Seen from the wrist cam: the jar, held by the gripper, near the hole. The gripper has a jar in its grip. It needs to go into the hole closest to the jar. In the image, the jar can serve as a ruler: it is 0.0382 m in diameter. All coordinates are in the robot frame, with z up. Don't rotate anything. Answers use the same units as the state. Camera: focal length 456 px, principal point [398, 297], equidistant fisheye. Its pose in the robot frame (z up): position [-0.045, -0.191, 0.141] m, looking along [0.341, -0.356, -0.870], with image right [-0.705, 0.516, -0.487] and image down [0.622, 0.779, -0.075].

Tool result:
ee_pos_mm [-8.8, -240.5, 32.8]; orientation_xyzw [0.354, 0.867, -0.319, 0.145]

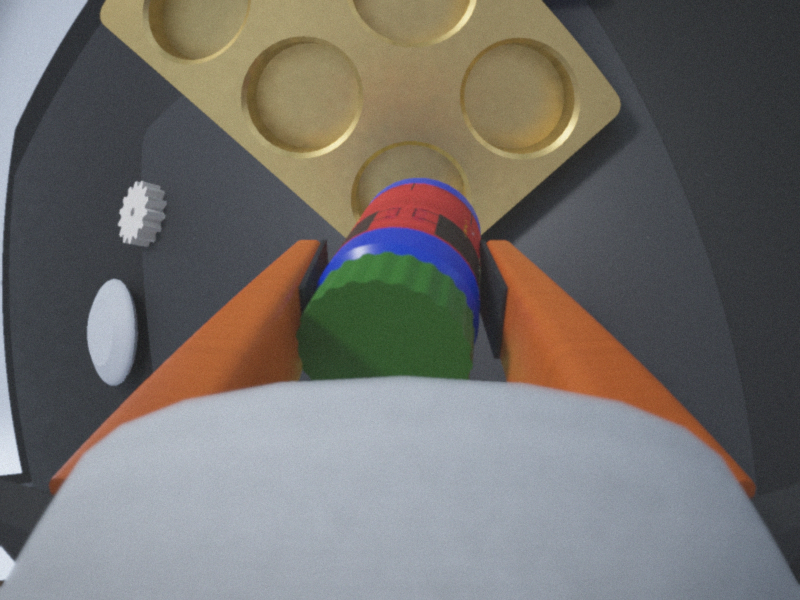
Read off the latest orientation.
[0.354, 0.867, -0.319, 0.145]
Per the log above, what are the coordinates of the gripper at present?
[-8.8, -240.5, 32.8]
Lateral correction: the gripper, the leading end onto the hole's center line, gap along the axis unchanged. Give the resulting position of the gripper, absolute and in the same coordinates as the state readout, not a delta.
[-5.1, -240.5, 32.8]
